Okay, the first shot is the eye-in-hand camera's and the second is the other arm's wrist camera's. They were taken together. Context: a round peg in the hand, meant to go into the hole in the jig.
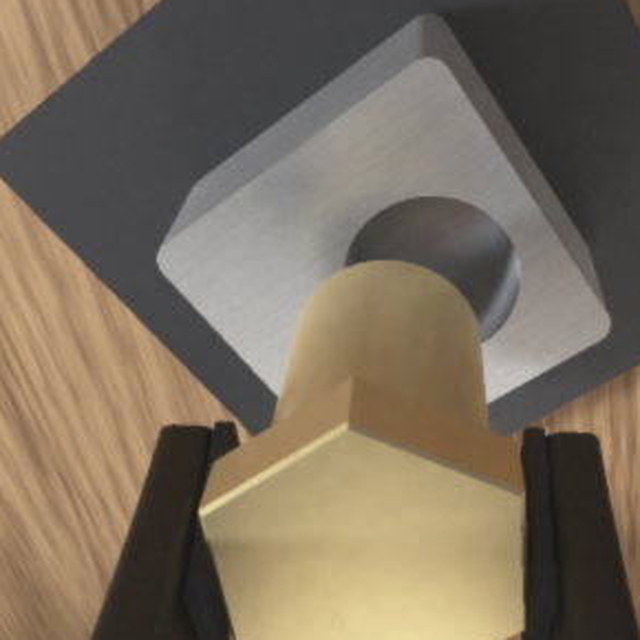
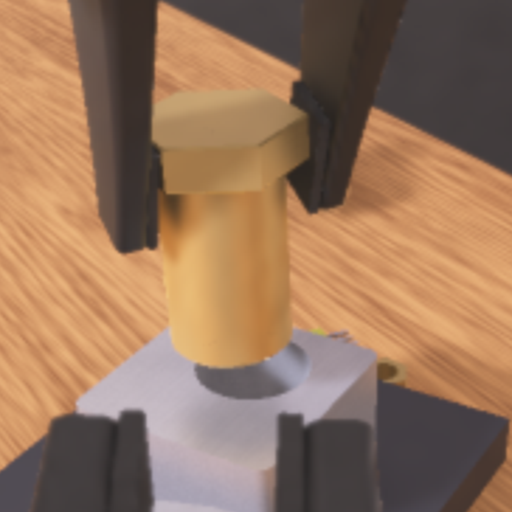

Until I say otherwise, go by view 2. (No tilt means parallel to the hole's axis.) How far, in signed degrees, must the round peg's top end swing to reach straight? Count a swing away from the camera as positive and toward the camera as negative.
-2°

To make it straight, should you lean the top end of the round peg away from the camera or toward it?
toward

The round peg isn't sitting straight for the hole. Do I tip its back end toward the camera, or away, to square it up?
Toward

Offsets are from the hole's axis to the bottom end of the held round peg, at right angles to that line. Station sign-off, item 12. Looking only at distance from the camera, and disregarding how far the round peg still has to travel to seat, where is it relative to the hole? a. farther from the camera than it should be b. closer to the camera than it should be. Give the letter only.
b

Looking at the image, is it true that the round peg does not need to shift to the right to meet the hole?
No
